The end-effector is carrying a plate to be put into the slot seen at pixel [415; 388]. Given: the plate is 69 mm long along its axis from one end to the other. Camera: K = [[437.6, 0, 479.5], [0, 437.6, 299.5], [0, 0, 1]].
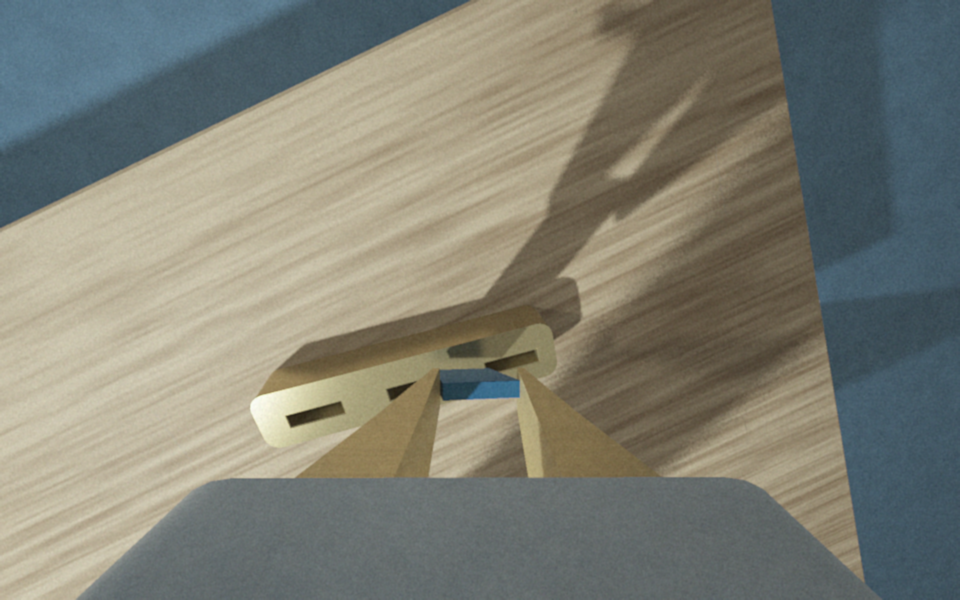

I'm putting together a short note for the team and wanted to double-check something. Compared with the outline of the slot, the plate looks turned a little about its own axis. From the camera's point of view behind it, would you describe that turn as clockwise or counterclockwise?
Clockwise
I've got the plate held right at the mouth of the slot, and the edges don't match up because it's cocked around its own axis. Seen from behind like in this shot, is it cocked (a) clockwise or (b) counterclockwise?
a
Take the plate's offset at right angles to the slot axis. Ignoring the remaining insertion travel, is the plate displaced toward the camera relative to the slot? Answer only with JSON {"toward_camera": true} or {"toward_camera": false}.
{"toward_camera": true}
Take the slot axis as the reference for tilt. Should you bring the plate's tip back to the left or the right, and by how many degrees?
The right, 3°
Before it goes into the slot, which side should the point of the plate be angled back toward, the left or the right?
It should be angled back toward the right.
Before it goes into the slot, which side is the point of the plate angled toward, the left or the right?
It's angled toward the left.
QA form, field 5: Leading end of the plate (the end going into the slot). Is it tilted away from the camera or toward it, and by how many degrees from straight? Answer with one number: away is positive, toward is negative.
24°
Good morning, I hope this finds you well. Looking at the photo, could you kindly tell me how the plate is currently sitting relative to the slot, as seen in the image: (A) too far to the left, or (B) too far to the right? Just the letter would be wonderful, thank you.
B
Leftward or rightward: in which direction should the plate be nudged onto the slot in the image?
Leftward
